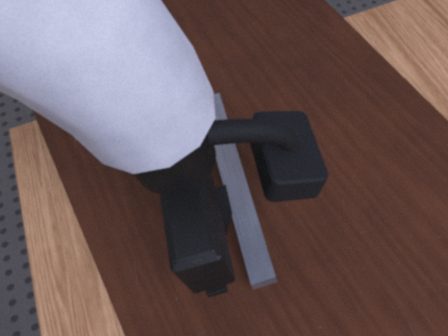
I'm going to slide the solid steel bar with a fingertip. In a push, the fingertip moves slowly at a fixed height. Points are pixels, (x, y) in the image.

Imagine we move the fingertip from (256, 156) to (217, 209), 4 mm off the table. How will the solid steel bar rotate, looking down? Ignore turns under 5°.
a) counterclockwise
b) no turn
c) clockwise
b
